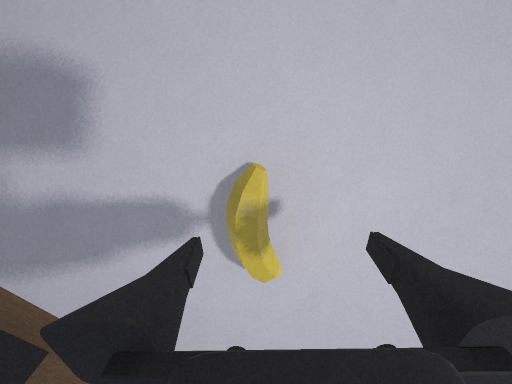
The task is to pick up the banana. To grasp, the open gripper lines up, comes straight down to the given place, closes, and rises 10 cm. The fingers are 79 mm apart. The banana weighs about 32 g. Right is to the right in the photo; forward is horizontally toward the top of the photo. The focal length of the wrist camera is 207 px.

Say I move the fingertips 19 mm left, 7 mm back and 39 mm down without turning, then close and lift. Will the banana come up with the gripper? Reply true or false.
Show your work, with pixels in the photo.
Open fingertips: (189, 212) and (308, 208)
Their height above the table: 7 mm
Way in: clear.
The fingers overlap it by 17 mm from their tips.
Width at the pads: 27 mm
Once gripped, the pads press on it head-on.
Weight: about 32 g
Center of mass: (253, 235), 19 mm horizontally from the middle of where it's gripped
The pads can hold that.
Answer: true

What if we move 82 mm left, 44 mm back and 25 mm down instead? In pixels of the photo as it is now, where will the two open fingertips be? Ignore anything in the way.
(100, 268) and (213, 265)

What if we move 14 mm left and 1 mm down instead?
(173, 243) and (337, 239)

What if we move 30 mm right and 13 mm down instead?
(263, 229) and (413, 224)

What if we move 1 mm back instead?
(202, 246) and (367, 241)
